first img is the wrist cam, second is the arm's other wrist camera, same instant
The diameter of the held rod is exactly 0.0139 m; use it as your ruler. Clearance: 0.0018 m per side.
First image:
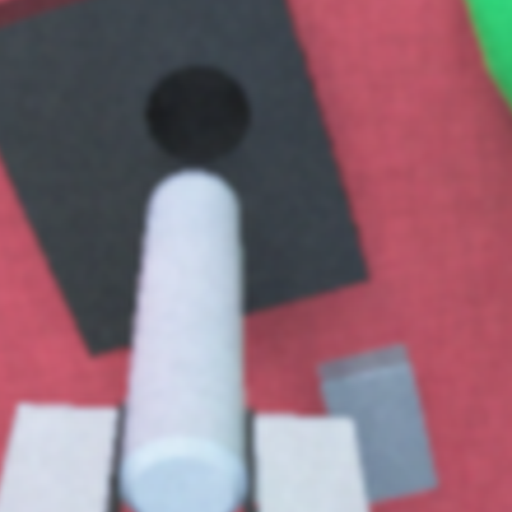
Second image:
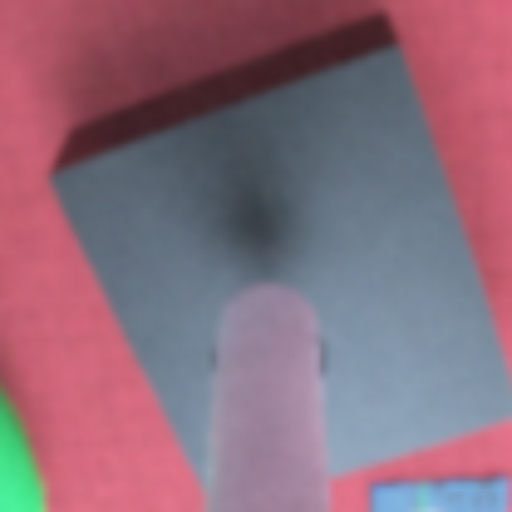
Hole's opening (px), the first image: (198, 114)
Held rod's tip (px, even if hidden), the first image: (194, 209)
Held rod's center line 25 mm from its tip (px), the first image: (190, 289)
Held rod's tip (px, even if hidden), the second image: (268, 322)
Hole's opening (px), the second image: (269, 360)
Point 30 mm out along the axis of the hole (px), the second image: (269, 474)
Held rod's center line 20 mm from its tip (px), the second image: (267, 398)
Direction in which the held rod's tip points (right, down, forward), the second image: [0.00, -0.47, 0.88]
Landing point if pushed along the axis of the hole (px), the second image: (268, 289)
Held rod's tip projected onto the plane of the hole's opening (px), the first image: (195, 181)
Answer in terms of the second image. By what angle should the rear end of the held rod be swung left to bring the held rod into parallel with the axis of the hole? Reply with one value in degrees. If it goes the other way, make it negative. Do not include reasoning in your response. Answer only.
0
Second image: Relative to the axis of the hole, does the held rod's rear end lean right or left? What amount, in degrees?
0°
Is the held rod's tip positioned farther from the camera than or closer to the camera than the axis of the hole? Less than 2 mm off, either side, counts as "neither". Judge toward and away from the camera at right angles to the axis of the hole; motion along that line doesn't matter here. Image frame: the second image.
Closer
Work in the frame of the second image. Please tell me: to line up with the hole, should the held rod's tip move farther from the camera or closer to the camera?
Farther
